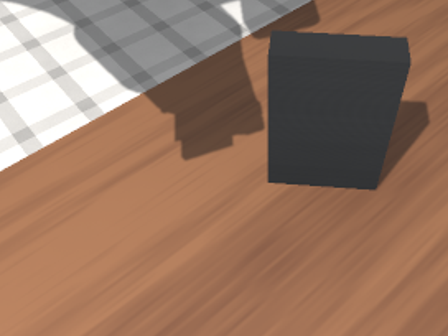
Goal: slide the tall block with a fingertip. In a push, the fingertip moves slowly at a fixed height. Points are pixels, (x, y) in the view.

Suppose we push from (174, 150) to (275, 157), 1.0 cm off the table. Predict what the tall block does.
It slides along with almost no turn.
